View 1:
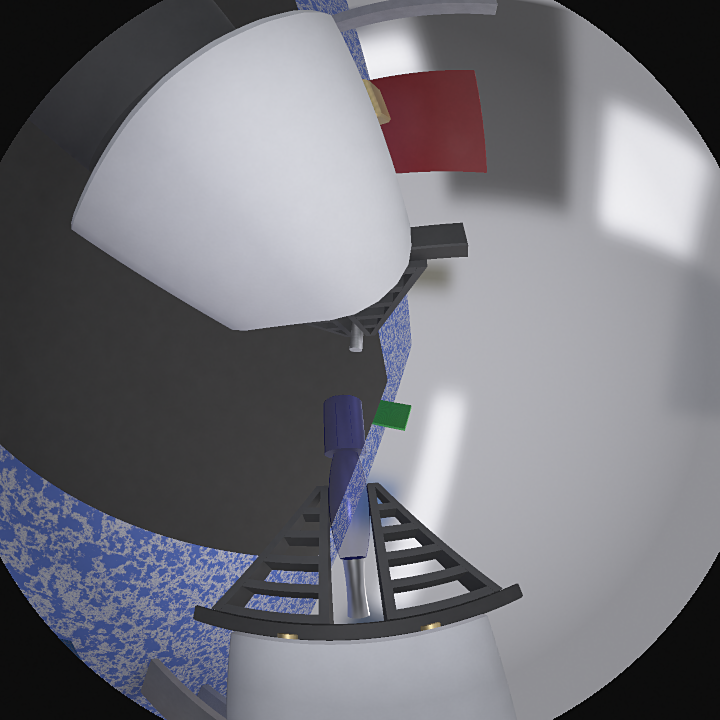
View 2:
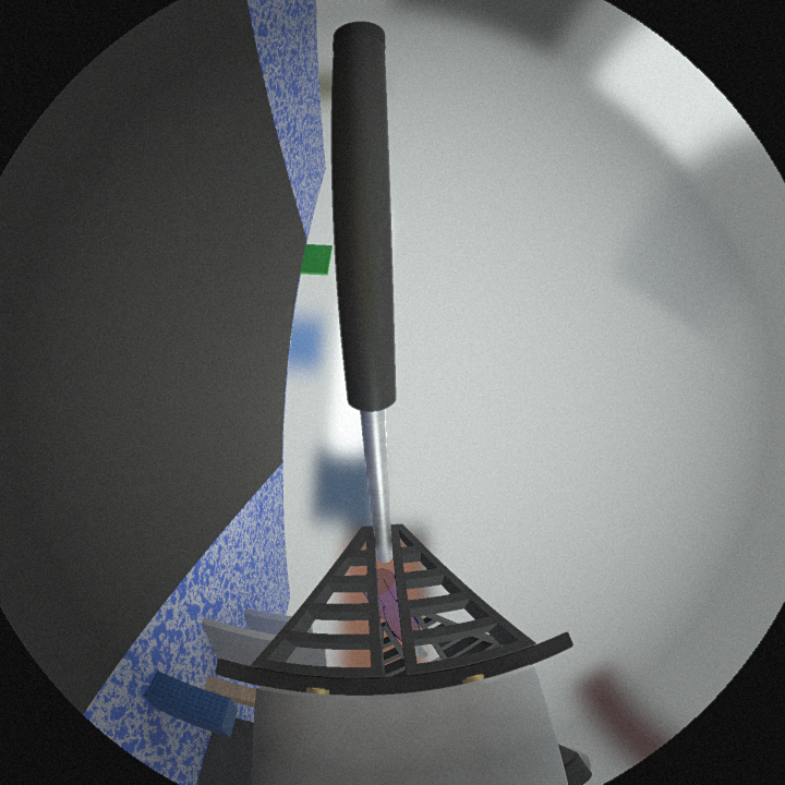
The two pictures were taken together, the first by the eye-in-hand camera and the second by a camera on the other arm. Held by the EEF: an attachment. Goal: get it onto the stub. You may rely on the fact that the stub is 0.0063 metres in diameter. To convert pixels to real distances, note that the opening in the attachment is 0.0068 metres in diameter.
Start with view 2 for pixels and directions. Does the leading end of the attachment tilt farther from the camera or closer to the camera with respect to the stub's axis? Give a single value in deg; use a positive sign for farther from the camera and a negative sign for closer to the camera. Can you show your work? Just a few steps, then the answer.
Leading end at (377, 581)
50 mm back along its center line: (404, 626)
If it were straight, that would be at (382, 611)
The difference has a component of 19.1 px closer to the camera
At about 1.43 px/mm, that's 19.1 / 1.43 = 13.4 mm
Its rear end leans asin(13.4 / 50) = 16° that way, so its leading end points farther from the camera
So: +16
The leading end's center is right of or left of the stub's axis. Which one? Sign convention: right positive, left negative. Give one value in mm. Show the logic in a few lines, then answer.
Leading end at (377, 581), stub at (384, 556)
Gap along the axis ≈ 26.7 mm
Pushed straight on, it lands at (372, 555)
Its miss has a component of 11.7 px left
Scale that way ≈ 2.45 px/mm
Offset = 11.7 / 2.45 = 4.8 mm
So: -4.8
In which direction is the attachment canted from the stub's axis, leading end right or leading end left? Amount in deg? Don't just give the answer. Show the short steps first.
Leading end at (377, 581)
50 mm back along its center line: (404, 626)
If it were straight, that would be at (382, 611)
The difference has a component of 19.5 px right
At about 1.66 px/mm, that's 19.5 / 1.66 = 11.7 mm
Its rear end leans asin(11.7 / 50) = 14° that way, so its leading end points left
So: 14° left
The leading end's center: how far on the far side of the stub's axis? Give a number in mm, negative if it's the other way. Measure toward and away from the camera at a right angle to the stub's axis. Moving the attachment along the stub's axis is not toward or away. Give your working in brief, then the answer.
View 2: leading end at (377, 581), stub at (384, 556)
View 1: leading end at (342, 403), stub at (355, 349)
Let g be the gap along the axis, d the offset away from view 2's camera, and s the offset to the right in view 2
s ≈ -4.8 mm
In view 2 it looks 12.5 mm out along the axis: 0.5 g - 0.87 d - 0.03 s = 12.5
In view 1 it looks 26.0 mm out along the axis: 0.94 g + 0.32 d - 0.11 s = 26.0
Solving: g = 26.7 mm, d = 1.1 mm
So: +1.1
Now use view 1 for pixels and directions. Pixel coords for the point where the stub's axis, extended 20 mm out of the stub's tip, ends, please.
(352, 389)
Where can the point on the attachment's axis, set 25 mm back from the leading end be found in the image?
(345, 454)
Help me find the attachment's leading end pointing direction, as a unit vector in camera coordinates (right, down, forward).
[-0.08, -0.80, 0.60]
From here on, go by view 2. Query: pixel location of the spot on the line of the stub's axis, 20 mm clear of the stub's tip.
(386, 576)
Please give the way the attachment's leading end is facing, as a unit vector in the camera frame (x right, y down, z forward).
[-0.30, -0.93, -0.20]
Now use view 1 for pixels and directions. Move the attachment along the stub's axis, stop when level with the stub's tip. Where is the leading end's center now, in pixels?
(347, 351)
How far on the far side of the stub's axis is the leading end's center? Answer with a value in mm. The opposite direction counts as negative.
+2.7
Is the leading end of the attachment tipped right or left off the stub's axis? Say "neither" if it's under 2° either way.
Left
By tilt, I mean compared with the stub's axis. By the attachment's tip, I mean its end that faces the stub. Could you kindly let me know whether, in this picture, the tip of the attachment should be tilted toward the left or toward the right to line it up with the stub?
The tip should be tilted toward the right.
